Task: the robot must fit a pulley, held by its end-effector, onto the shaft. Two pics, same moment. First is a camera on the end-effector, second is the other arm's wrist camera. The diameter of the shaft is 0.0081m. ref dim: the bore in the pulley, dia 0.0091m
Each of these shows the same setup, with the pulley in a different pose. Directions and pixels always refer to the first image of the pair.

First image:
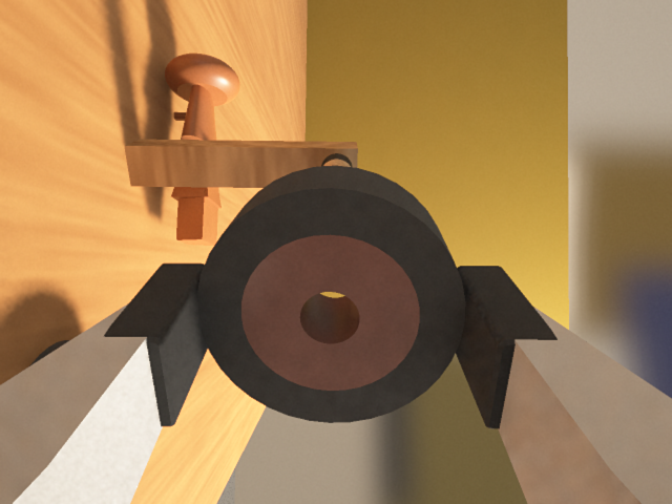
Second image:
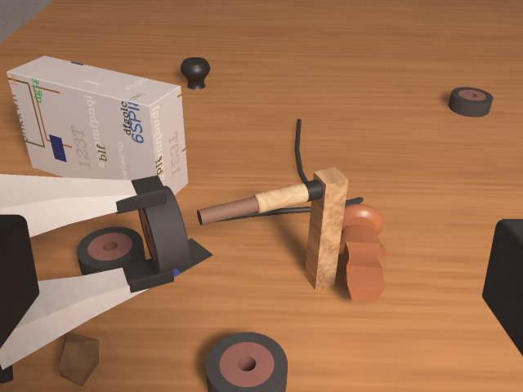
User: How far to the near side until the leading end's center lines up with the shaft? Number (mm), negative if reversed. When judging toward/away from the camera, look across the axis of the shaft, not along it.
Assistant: 1.7
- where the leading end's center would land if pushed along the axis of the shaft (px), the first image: x=335, y=250

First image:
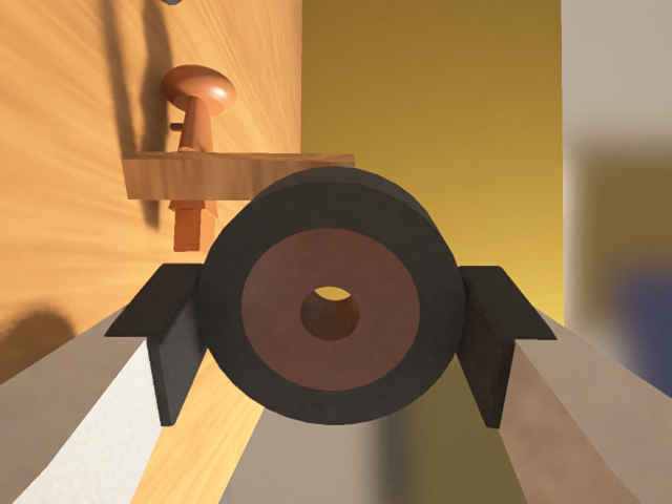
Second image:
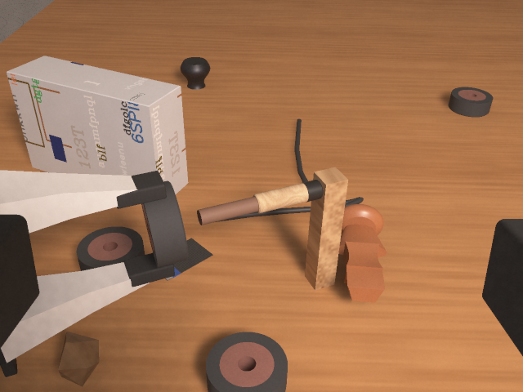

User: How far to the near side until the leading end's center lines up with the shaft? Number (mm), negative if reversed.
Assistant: -2.0
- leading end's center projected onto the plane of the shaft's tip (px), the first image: x=334, y=255
